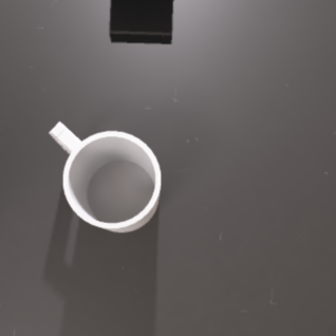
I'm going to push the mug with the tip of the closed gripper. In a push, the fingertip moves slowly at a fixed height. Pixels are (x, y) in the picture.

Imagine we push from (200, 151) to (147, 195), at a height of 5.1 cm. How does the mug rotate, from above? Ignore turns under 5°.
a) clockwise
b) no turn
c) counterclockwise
a
